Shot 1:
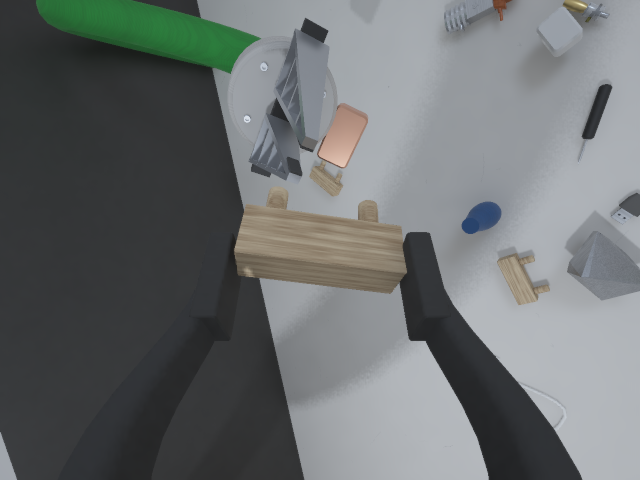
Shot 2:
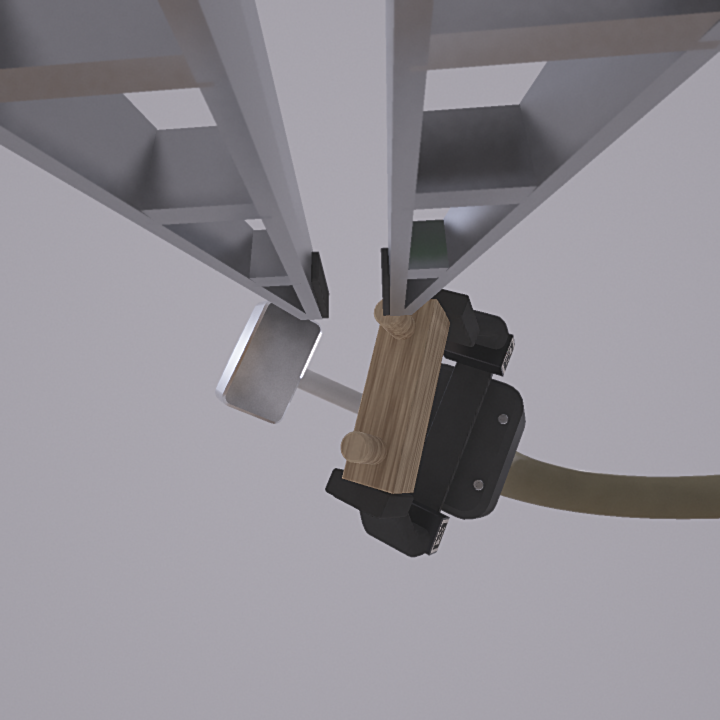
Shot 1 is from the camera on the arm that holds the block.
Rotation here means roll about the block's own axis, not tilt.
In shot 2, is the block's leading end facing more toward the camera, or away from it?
toward

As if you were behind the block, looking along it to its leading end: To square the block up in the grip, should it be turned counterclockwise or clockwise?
counterclockwise

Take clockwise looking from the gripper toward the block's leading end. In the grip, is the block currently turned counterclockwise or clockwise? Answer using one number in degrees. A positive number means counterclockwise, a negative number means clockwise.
-9

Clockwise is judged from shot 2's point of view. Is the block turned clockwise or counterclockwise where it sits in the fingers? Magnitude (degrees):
9° counterclockwise

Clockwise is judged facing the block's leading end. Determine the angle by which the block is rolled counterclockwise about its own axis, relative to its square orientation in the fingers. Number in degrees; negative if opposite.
9
